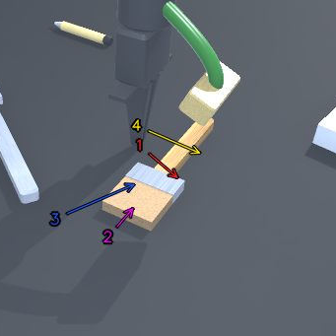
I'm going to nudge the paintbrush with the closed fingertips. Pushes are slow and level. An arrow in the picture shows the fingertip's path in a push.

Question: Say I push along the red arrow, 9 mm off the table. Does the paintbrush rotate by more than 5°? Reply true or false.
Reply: true
